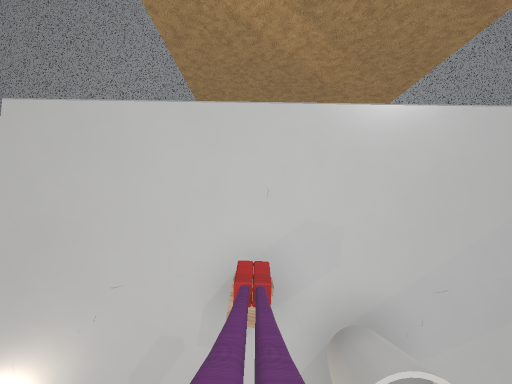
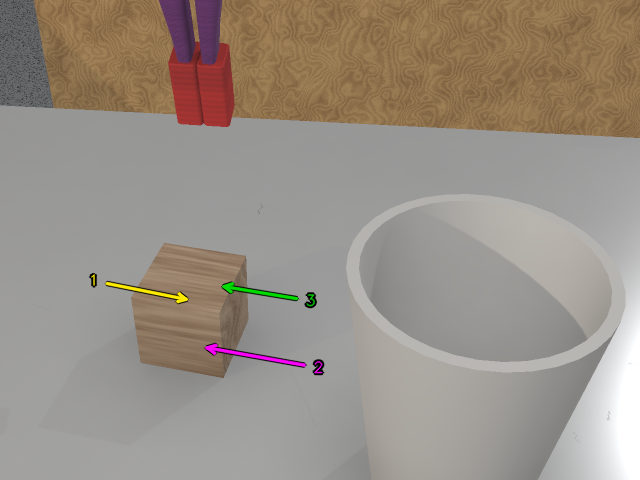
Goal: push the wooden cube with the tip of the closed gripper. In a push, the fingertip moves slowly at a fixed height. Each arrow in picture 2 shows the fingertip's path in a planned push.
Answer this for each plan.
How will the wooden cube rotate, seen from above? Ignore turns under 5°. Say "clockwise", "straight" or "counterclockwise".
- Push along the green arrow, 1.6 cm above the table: counterclockwise
